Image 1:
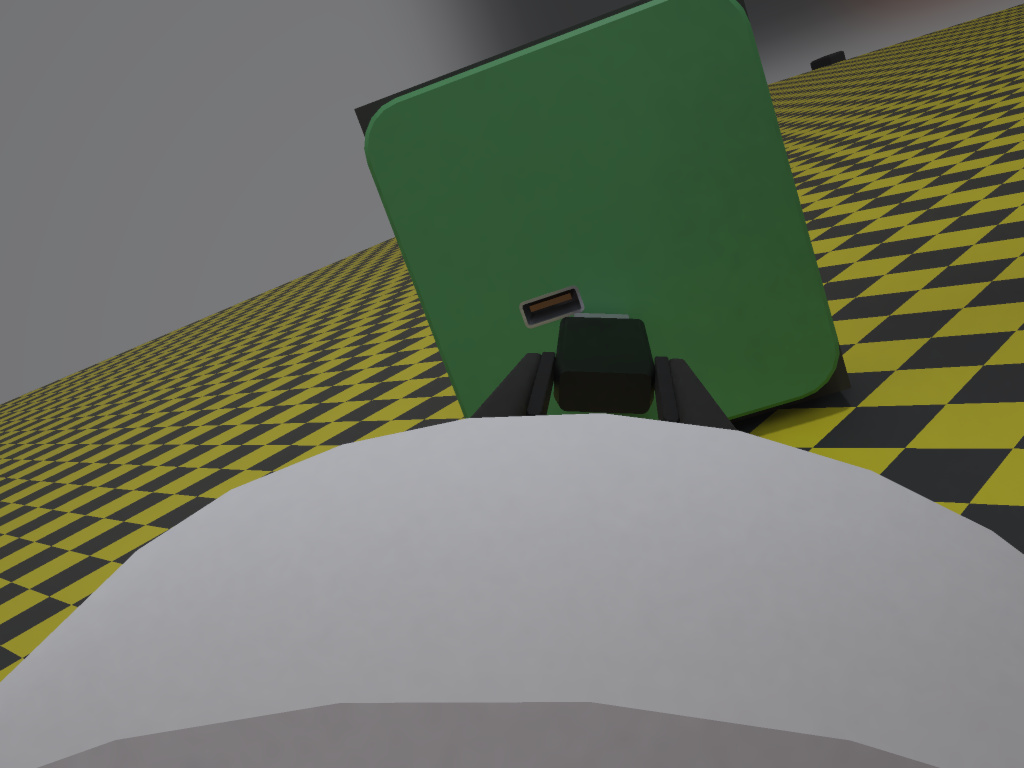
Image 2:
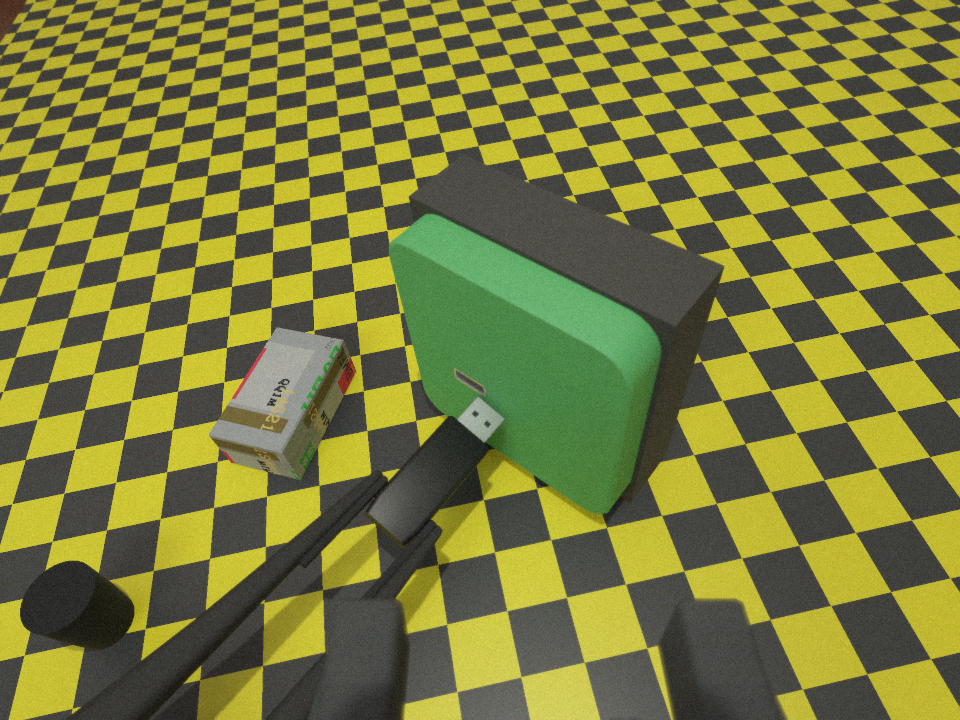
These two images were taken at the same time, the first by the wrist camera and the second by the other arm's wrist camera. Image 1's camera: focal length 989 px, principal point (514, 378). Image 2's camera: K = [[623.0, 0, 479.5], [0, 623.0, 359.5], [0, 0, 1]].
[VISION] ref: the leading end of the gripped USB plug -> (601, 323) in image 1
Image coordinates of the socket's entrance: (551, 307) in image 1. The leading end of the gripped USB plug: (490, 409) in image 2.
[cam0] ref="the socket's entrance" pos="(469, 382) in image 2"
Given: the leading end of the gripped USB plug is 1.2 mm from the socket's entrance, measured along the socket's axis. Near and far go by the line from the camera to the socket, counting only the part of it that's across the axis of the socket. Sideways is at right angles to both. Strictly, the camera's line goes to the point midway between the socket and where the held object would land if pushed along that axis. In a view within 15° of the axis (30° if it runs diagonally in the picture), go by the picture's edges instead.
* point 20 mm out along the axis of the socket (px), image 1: (545, 328)
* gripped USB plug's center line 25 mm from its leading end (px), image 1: (602, 351)
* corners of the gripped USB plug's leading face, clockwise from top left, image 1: (574, 312), (628, 314), (627, 334), (573, 332)
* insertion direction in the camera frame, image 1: [0.10, -0.28, 0.95]
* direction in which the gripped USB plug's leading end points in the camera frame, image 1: [0.07, -0.28, 0.96]
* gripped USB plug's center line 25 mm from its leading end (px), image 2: (443, 462)
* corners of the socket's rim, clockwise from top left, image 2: (455, 369), (483, 387), (484, 395), (456, 378)
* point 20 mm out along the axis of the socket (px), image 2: (430, 422)
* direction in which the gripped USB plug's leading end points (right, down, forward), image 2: [0.62, -0.65, 0.44]
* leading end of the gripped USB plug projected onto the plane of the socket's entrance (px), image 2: (492, 407)
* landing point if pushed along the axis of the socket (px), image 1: (601, 322)
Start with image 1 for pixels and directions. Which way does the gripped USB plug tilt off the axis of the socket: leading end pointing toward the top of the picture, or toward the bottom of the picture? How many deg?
0°
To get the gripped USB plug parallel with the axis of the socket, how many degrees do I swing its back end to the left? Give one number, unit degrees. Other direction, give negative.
1
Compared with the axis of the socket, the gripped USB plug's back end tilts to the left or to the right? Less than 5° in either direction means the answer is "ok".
ok
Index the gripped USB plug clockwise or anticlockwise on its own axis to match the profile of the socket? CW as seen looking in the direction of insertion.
anticlockwise
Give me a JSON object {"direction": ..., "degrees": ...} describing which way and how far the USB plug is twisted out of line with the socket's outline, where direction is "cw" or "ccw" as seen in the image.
{"direction": "cw", "degrees": 20}
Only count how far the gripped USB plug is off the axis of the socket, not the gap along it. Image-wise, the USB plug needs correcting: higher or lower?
Higher
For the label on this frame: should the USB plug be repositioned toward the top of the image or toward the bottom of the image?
Top
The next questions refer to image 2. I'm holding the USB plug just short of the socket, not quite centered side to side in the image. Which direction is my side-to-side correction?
Leftward.
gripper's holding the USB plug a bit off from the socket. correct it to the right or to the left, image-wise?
to the left
